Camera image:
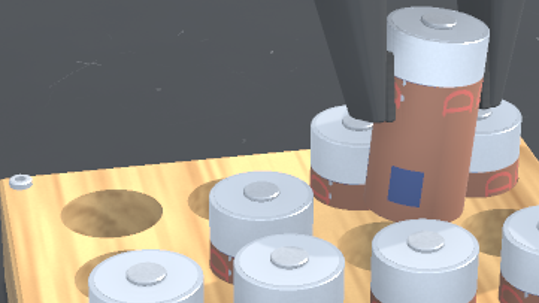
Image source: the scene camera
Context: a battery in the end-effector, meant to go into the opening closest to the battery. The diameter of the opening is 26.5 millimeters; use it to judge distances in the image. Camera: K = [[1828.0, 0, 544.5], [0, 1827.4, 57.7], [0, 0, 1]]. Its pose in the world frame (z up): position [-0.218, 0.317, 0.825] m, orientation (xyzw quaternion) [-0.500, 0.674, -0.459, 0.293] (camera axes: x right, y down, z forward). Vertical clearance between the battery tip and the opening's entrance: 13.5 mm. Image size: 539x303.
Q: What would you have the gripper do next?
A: Swing the battery's top 5° left and 4° toward the camera, pivoting on its bottom. Shift the battery 6.2 mm left and 1.3 mm away from the camera. Then slide it straight in.

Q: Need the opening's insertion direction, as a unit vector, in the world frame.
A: [0.00, 0.00, -1.00]

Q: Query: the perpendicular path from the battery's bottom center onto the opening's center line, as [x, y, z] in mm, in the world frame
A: [3.0, 5.6, 0.0]

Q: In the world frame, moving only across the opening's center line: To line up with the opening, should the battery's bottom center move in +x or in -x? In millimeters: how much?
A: 3.0 mm +x

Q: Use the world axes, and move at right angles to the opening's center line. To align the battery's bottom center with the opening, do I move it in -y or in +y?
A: +y
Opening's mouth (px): (387, 246)
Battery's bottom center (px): (413, 204)
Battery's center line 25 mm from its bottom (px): (425, 115)
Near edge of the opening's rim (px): (386, 272)
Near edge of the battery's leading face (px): (413, 226)
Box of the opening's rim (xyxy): [337, 221, 438, 272]
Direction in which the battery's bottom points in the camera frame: [-0.15, 0.93, 0.34]
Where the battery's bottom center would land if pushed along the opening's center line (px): (411, 249)
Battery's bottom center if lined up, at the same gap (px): (389, 201)
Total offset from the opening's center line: 6.3 mm
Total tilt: 6°
